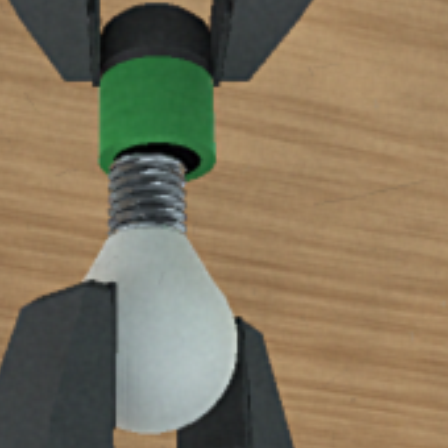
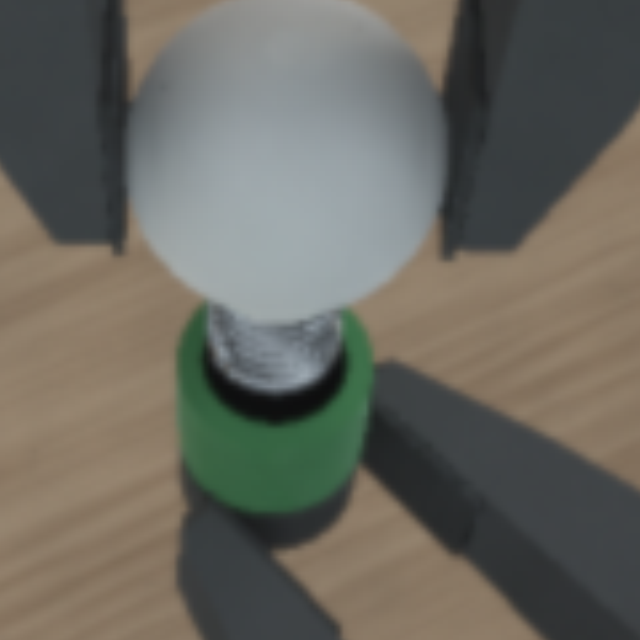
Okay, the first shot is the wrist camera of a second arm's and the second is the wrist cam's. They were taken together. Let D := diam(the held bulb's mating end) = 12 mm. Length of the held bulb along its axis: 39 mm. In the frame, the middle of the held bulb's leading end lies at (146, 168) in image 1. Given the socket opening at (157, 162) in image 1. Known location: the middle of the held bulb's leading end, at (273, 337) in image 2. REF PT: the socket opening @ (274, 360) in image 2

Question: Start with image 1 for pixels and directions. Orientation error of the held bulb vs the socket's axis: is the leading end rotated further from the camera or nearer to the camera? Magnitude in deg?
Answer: 0 degrees
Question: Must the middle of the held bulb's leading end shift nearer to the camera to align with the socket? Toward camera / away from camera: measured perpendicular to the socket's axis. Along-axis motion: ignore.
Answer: Yes
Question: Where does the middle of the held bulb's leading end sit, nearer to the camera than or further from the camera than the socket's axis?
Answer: Further
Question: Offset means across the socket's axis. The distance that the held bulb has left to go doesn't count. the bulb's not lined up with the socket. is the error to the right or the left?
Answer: to the left
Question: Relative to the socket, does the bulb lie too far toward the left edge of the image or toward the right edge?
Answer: It lies too far toward the left edge.
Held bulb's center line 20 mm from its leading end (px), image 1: (148, 295)
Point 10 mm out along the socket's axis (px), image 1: (157, 224)
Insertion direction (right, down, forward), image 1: [0.00, -0.91, 0.41]
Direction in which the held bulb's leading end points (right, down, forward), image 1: [0.00, -0.92, 0.40]
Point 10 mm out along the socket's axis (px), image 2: (279, 300)
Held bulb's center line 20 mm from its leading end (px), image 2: (281, 206)
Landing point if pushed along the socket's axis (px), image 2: (273, 337)
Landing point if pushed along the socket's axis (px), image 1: (146, 167)
